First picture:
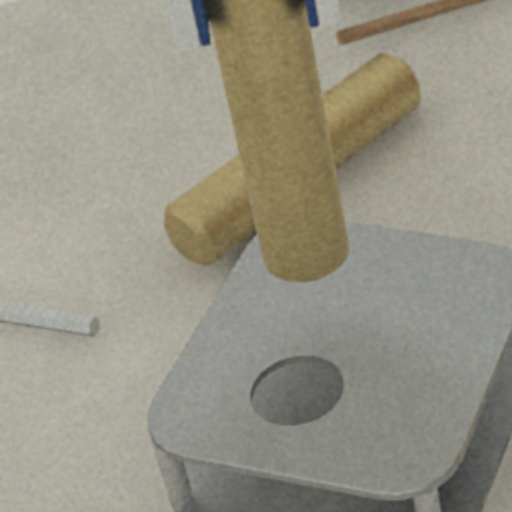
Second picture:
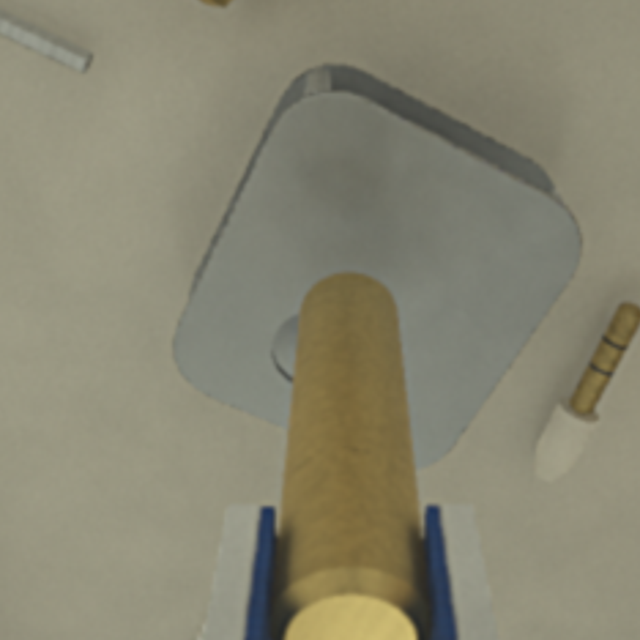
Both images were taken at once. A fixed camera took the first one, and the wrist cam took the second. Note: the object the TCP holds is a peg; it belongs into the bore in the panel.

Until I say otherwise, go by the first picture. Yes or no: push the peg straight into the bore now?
No. Shift the peg 8 mm left and 18 mm to the near side. Then guide it straight in.
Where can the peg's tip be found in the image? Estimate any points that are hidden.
(307, 259)
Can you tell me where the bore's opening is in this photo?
(297, 389)
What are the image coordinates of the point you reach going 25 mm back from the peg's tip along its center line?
(289, 166)
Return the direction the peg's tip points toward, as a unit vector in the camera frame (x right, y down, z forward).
[0.07, 0.79, 0.62]
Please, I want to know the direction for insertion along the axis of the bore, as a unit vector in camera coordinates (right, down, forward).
[0.07, 0.79, 0.62]
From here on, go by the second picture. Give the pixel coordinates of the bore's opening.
(317, 350)
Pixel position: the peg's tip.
(348, 312)
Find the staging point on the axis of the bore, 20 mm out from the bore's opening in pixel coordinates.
(314, 401)
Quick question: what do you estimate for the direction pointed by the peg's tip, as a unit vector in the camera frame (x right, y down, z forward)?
[0.00, -0.47, 0.88]
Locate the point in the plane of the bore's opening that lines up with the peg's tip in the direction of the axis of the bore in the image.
(348, 271)
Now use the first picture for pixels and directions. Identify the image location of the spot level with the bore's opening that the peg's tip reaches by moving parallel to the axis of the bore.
(320, 321)
